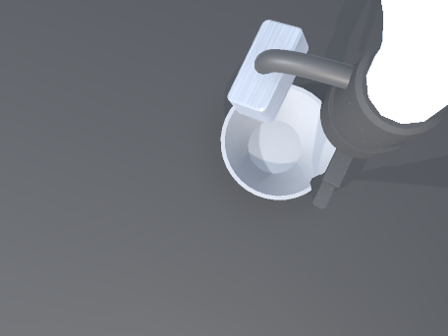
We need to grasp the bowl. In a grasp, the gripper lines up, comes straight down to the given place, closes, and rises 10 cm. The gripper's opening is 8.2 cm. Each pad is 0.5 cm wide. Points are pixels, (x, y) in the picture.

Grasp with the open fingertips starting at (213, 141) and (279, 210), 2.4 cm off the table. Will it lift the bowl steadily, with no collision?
No.
